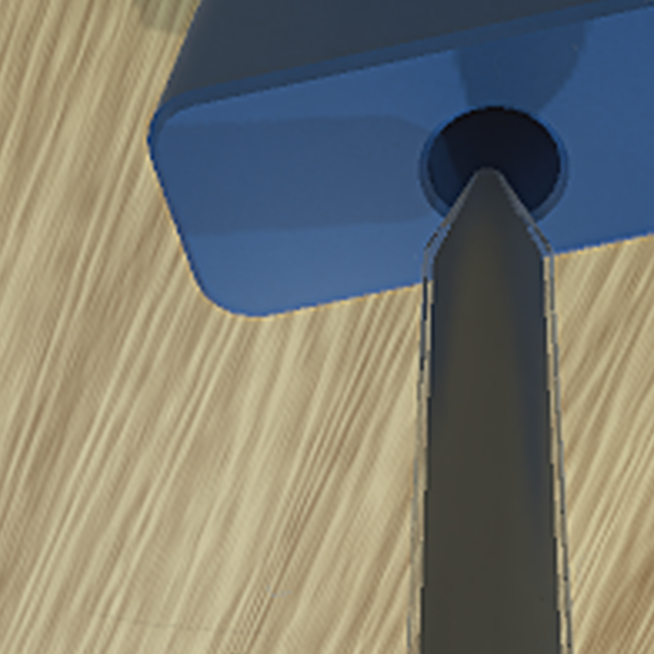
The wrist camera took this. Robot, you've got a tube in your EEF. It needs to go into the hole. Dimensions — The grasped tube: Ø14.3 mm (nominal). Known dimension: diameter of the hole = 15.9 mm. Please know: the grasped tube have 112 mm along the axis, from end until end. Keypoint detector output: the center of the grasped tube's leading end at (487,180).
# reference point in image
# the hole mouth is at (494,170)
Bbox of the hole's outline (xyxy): [427, 111, 560, 226]
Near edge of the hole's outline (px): (494,111)
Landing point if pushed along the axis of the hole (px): (488,167)
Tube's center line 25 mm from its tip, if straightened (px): (487,311)
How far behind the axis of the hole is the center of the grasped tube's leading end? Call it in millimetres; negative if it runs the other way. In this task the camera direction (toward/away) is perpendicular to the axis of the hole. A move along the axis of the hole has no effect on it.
0
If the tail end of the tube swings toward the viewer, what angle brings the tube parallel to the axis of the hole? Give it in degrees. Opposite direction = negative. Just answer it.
+11
